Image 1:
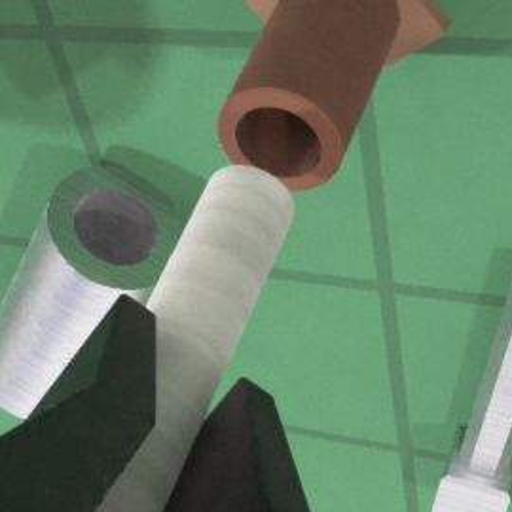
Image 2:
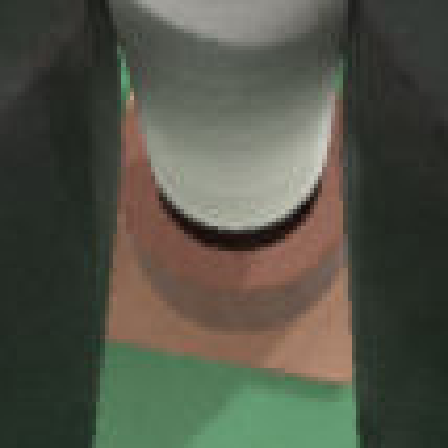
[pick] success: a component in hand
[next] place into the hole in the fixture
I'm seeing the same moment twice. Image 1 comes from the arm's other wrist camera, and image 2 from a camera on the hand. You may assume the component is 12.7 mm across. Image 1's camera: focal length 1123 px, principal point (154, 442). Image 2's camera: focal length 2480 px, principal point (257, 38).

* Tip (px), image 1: (254, 193)
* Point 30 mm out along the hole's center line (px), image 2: (235, 87)
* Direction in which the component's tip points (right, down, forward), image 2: [0.00, 0.22, 0.98]
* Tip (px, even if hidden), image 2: (237, 143)
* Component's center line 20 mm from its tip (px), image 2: (234, 87)
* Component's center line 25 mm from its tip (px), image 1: (189, 329)
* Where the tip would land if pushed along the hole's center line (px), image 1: (278, 143)
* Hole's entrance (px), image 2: (238, 167)

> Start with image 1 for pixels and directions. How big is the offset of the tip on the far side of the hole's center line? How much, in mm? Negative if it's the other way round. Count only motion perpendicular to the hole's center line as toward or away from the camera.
0
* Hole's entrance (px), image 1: (278, 143)
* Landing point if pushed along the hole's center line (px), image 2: (238, 168)
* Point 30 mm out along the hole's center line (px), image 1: (203, 298)
